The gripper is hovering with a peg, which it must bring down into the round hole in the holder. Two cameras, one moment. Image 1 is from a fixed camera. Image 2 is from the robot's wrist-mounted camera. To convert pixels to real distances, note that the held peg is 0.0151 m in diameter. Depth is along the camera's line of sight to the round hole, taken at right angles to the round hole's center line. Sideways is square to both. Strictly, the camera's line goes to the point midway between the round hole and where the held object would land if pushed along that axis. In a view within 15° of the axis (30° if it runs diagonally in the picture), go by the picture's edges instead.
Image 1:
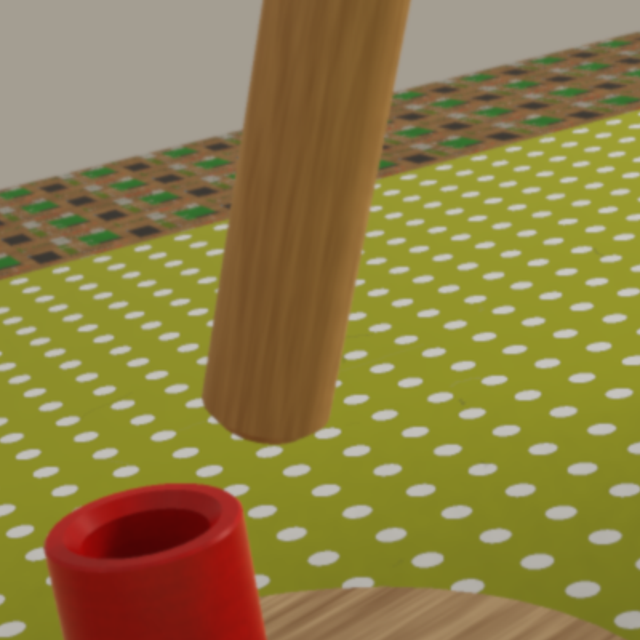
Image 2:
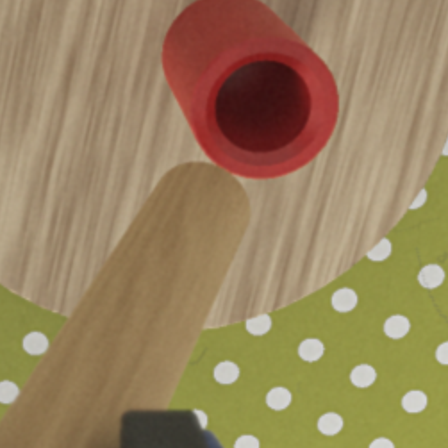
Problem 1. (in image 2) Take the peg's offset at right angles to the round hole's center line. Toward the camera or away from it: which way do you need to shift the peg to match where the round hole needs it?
Toward
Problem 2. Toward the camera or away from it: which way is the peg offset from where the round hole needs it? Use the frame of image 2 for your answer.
Away
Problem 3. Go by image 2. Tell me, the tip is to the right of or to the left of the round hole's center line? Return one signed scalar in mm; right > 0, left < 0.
-15
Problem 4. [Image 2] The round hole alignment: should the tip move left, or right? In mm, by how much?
Right, 15 mm
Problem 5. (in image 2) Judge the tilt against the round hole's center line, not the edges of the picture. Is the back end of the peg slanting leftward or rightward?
It slants leftward.
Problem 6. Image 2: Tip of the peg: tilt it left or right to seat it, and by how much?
Left by 19°
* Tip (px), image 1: [263, 418]
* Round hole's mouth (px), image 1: [142, 523]
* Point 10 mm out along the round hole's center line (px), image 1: [126, 444]
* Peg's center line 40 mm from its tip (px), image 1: [319, 98]
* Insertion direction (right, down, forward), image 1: [0.16, 0.94, 0.29]
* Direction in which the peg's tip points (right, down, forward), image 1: [-0.15, 0.87, 0.46]
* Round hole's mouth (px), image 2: [265, 110]
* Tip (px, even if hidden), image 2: [203, 202]
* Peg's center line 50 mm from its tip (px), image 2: [116, 361]
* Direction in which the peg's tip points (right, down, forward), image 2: [0.35, -0.30, 0.89]
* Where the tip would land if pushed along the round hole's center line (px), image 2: [194, 181]
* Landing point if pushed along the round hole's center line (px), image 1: [276, 493]
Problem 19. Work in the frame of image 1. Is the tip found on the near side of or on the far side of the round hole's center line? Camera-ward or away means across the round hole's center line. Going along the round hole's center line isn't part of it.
Far side
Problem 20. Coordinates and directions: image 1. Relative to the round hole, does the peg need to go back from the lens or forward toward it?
Forward toward the lens, 1 mm.
